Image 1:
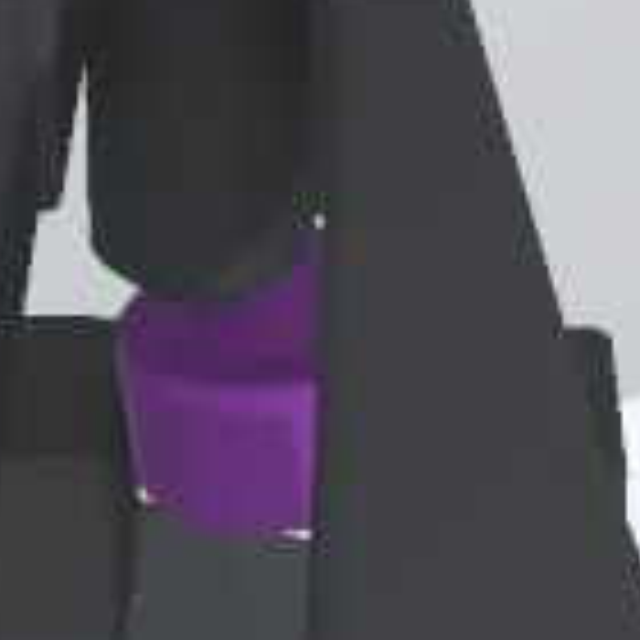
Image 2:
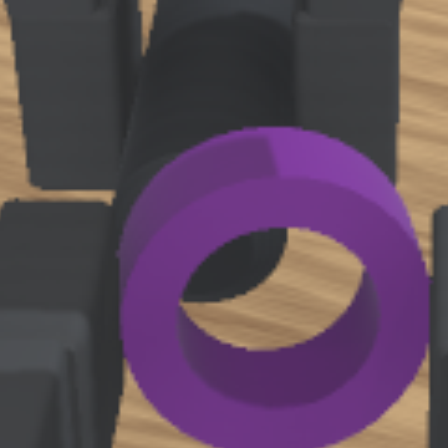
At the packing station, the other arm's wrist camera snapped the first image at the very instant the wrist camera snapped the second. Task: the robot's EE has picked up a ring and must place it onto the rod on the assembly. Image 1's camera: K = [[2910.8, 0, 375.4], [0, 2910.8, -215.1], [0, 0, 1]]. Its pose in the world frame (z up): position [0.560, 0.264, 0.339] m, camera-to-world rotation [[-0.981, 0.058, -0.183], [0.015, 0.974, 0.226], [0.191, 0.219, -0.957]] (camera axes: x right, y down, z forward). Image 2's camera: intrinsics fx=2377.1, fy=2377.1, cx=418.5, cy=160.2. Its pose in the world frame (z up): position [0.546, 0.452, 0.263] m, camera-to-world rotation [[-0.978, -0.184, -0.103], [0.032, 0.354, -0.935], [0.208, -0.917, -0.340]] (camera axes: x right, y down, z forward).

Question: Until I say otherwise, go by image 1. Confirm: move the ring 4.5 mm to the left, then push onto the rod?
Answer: Not yet. Tilt the ring's rear end 8° to the left and 8° further from the camera, pivoting on its leading end. Then make that move, and slide it straight on.
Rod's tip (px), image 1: (201, 267)
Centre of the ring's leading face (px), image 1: (292, 301)
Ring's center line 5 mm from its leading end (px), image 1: (306, 393)
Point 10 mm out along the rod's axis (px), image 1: (202, 437)
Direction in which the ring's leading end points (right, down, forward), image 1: [-0.13, -0.96, -0.27]
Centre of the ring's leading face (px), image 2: (267, 263)
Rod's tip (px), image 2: (195, 246)
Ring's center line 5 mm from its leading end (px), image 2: (274, 300)
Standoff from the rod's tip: 1.8 mm
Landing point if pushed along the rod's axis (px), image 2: (269, 246)
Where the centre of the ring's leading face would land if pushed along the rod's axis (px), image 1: (293, 269)
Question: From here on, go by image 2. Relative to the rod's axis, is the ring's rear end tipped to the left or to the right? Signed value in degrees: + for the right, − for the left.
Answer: +7
